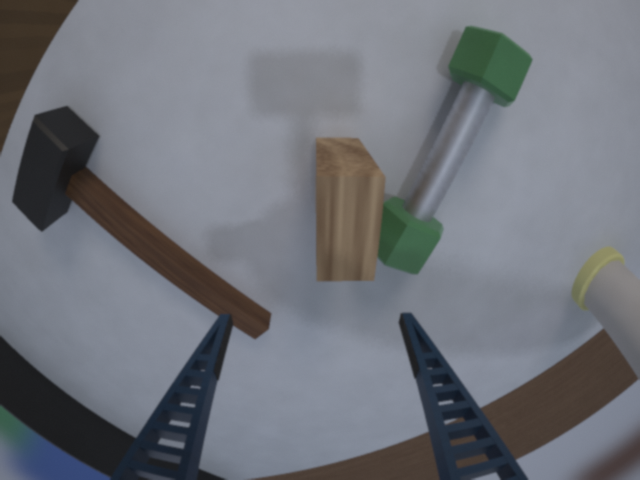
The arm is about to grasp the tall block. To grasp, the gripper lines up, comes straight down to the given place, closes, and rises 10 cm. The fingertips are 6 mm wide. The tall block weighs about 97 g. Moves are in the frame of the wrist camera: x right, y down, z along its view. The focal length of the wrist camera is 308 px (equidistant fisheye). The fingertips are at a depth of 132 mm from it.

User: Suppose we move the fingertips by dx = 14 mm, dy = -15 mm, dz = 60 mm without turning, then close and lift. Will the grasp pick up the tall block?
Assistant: No

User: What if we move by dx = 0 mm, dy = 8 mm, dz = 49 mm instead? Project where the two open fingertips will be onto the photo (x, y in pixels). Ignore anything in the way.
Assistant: (255, 311) and (378, 310)

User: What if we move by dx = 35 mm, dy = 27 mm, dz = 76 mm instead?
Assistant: (314, 329) and (418, 325)

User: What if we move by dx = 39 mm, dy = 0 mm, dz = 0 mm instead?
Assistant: (319, 321) and (475, 312)

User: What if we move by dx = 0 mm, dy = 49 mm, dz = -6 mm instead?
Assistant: (237, 417) and (395, 416)

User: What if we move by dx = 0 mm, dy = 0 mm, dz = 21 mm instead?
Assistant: (243, 309) and (389, 307)

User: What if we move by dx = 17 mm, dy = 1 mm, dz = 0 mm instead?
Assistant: (268, 321) and (433, 317)

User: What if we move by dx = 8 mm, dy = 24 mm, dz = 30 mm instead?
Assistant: (263, 348) and (398, 345)
